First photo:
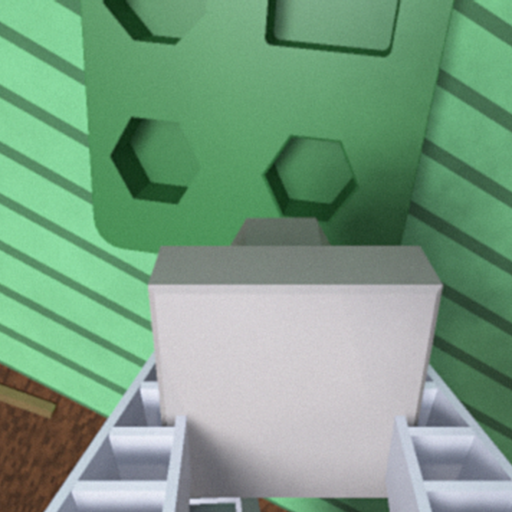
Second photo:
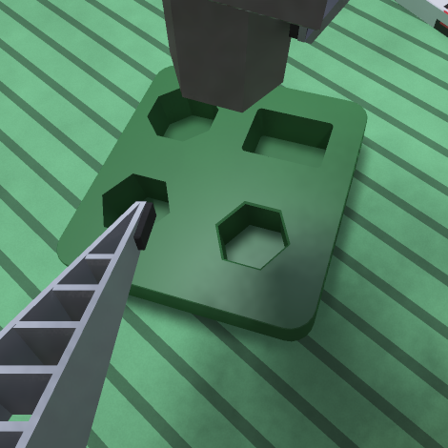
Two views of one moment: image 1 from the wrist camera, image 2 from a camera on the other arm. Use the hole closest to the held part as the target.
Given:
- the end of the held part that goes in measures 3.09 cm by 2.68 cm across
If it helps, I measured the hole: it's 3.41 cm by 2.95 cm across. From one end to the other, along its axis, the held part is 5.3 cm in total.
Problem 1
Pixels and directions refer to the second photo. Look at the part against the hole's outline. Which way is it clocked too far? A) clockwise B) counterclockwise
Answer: B
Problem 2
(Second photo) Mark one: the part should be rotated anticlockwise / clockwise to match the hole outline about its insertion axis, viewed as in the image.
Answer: clockwise
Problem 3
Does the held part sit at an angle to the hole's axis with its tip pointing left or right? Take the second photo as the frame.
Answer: Left
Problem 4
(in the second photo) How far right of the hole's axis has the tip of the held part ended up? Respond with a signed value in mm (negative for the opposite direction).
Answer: 2.2
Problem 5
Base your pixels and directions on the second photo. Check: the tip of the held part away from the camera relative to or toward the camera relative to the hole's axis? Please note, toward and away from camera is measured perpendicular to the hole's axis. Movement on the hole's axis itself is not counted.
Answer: Away
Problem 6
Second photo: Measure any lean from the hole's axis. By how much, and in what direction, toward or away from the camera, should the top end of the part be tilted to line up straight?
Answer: 4° away from the camera
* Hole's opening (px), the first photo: [310, 181]
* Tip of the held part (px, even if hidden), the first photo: [279, 270]
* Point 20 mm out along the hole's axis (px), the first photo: [305, 198]
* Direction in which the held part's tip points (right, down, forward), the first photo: [0.00, -0.53, 0.85]
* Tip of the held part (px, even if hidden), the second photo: [226, 70]
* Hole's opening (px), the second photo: [252, 234]
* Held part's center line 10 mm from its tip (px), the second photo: [227, 40]
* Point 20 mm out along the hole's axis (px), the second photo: [247, 213]
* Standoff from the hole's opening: 91.1 mm
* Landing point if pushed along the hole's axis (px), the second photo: [255, 224]
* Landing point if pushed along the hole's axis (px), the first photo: [311, 167]
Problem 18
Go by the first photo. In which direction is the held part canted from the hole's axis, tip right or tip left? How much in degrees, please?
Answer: 9° left
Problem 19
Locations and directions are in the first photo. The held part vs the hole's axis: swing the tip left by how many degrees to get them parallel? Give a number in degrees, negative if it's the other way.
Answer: -9
